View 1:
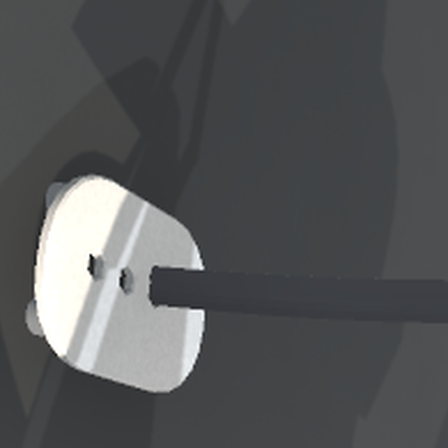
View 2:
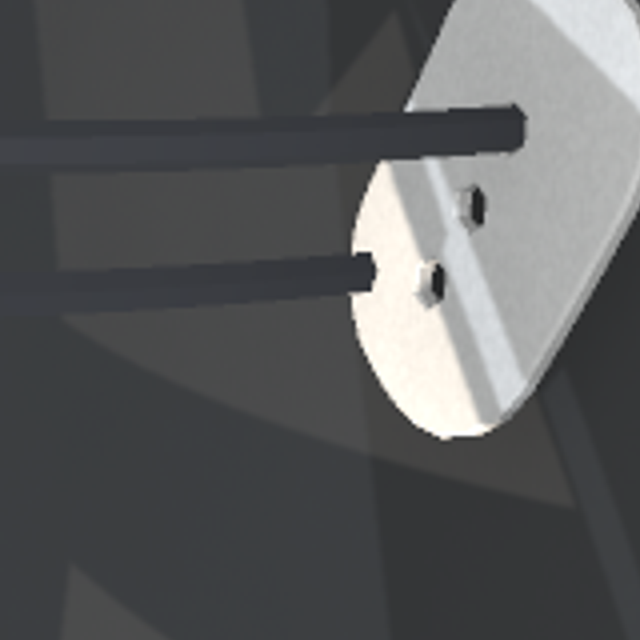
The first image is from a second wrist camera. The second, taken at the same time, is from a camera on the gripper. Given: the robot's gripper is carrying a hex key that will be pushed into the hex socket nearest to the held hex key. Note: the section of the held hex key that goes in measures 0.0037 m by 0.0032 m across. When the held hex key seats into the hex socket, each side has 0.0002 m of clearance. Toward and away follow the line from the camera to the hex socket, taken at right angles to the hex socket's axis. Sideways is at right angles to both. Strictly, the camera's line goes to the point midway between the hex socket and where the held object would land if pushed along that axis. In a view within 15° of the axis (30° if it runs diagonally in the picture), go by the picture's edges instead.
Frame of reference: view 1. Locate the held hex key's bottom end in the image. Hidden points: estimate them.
[155, 277]
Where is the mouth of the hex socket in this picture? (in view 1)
[97, 265]
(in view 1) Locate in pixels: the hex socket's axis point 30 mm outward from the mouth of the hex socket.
[297, 281]
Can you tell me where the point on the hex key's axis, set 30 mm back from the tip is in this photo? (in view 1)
[365, 291]
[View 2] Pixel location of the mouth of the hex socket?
[429, 282]
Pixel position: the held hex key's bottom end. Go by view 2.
[366, 272]
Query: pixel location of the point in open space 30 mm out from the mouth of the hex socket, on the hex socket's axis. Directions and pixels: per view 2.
[115, 308]
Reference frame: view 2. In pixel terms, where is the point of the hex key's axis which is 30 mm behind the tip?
[31, 293]
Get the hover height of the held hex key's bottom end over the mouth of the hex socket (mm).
8 mm
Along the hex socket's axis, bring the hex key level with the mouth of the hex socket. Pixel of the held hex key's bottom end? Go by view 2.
[443, 264]
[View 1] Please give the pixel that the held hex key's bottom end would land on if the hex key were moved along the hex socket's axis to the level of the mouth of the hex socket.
[106, 272]
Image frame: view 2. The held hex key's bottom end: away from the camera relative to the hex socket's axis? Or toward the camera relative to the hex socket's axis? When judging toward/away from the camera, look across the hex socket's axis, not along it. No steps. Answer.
Toward
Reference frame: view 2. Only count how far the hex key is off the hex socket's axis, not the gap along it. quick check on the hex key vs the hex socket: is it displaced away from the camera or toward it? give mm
toward the camera, 2 mm
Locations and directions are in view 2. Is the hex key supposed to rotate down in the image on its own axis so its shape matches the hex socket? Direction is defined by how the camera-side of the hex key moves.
No
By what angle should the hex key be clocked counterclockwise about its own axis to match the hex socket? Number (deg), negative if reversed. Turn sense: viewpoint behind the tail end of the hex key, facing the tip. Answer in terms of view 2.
17
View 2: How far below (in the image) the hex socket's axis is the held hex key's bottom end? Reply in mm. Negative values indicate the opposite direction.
-1
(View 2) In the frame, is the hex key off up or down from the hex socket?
up
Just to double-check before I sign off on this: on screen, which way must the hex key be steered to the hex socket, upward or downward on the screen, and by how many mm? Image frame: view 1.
Upward, 1 mm
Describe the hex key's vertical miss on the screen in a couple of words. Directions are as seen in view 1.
Too far down
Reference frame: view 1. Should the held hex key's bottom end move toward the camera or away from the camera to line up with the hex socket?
Toward
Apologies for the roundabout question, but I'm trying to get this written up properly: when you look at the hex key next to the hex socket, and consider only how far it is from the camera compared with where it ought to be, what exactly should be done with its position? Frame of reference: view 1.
Move it closer to the camera
